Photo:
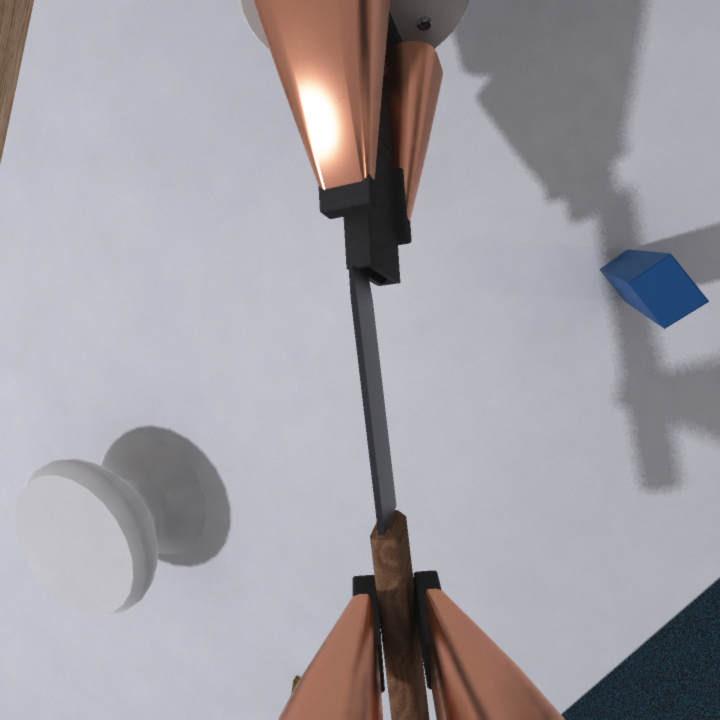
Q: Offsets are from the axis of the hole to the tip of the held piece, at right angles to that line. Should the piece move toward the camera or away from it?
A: away
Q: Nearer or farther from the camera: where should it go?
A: farther
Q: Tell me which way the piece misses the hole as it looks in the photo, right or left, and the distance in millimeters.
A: Left, 4.7 millimeters
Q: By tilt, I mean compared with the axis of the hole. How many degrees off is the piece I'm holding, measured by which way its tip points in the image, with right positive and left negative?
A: -3°
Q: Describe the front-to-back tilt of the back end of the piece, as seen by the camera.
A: Leaning away from the camera
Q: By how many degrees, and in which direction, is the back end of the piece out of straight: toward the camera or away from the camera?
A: 6°, away from the camera
